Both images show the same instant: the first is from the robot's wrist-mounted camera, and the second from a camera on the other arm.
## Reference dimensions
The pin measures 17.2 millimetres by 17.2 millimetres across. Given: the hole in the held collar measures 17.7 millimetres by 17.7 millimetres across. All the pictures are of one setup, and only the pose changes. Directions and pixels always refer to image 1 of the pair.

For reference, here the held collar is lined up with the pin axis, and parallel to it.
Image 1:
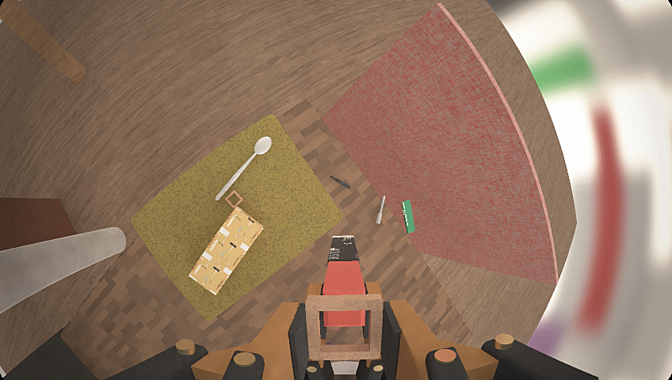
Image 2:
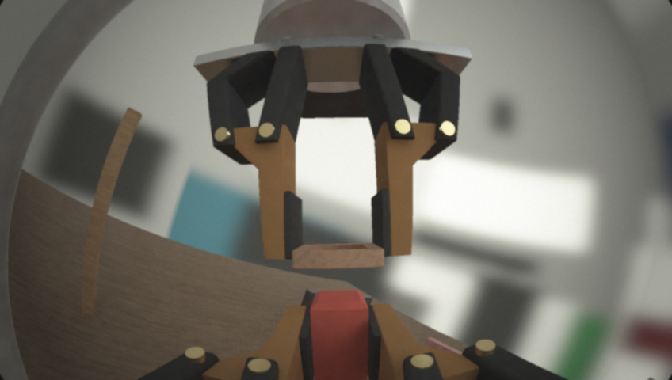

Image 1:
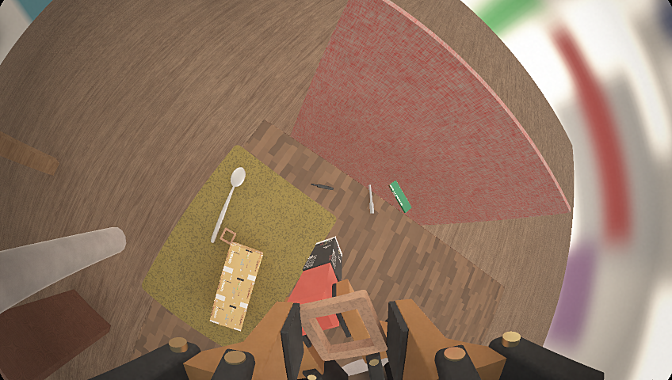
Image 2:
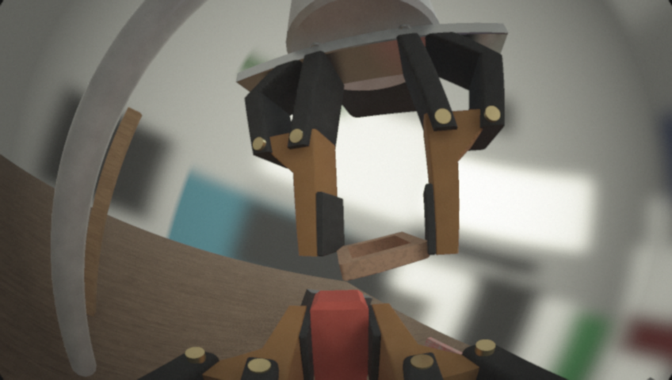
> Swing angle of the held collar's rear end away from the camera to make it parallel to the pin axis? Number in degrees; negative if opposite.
-10

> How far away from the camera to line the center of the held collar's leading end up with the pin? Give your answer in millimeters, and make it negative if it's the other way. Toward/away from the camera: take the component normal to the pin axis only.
5.2

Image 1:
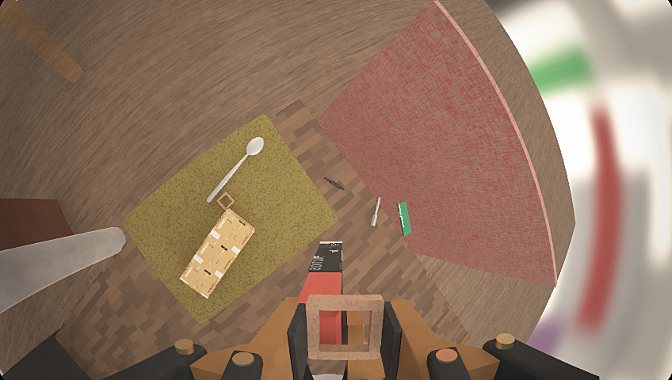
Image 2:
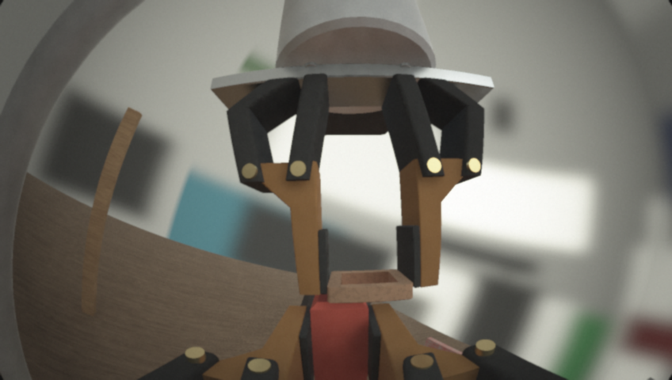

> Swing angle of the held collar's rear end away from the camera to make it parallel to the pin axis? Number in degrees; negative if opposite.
0

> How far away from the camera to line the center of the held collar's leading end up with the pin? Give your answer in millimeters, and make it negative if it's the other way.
3.9

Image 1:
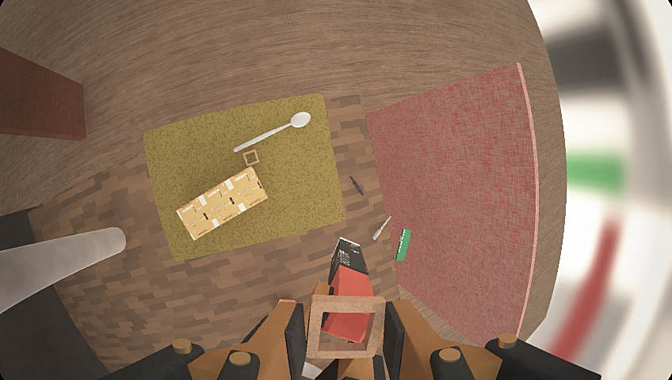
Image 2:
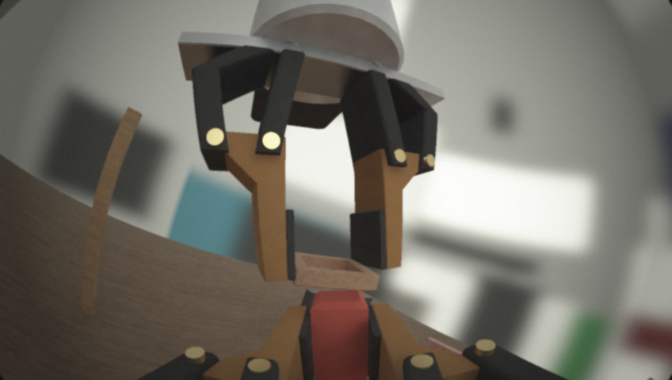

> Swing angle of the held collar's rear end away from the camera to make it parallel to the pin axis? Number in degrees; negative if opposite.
-6

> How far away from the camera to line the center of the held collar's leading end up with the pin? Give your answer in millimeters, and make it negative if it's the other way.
3.5

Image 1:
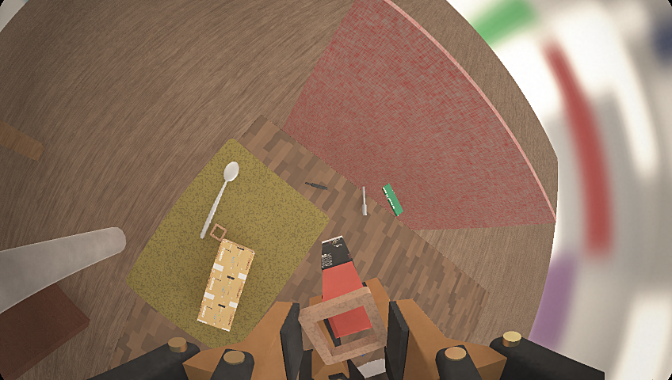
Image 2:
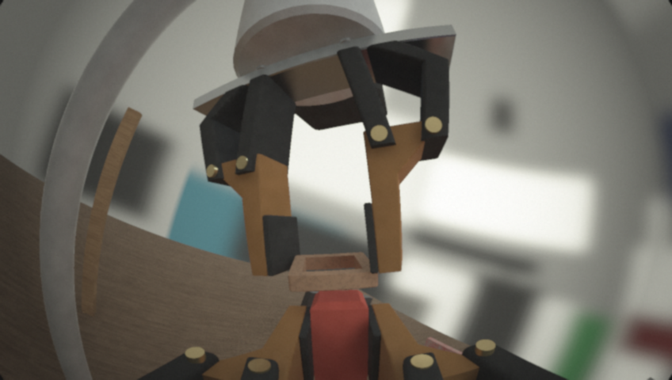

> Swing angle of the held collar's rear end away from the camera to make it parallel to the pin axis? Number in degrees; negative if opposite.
-6

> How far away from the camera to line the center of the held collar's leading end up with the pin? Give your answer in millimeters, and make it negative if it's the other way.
1.1
